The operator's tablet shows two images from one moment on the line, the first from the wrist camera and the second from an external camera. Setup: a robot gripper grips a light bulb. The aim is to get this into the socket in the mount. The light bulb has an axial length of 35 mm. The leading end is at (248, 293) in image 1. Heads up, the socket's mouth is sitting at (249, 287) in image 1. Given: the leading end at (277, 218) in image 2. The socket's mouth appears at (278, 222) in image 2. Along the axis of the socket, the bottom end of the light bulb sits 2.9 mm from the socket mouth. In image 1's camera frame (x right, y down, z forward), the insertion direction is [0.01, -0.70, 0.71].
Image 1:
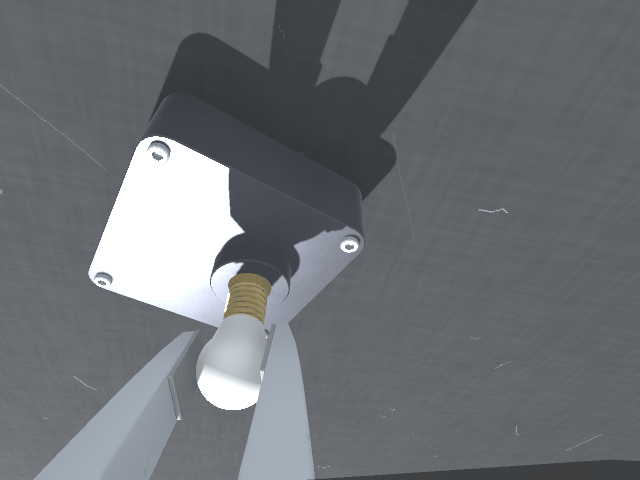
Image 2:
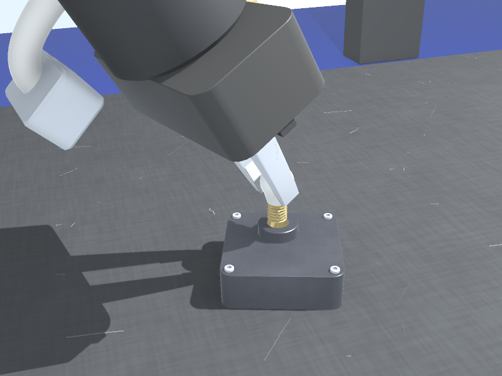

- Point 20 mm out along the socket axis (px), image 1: (240, 344)
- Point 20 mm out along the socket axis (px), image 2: (278, 193)

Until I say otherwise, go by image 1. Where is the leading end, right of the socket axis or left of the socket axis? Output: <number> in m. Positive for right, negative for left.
-0.0002
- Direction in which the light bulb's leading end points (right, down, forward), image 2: [0.03, 0.89, 0.46]
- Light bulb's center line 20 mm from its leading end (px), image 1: (238, 352)
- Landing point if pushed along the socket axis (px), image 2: (277, 222)
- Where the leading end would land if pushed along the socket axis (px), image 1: (249, 286)
